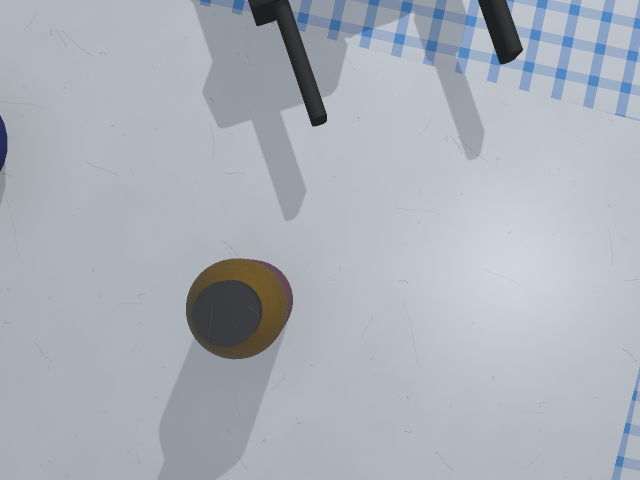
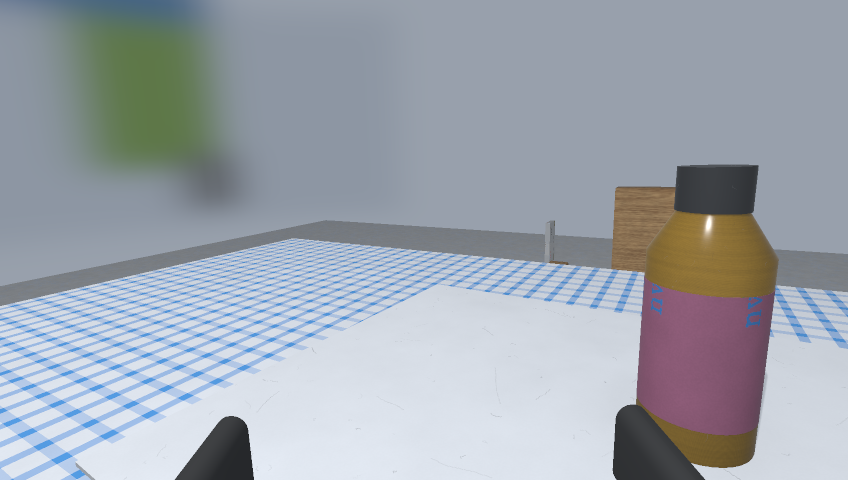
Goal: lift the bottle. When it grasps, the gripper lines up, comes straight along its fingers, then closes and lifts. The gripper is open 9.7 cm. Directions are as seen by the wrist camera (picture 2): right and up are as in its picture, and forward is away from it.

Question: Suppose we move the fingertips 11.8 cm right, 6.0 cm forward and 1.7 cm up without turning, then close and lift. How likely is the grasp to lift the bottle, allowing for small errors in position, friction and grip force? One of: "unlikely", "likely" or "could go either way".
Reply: unlikely

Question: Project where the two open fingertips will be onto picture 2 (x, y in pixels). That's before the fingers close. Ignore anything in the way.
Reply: [600, 339] and [840, 332]
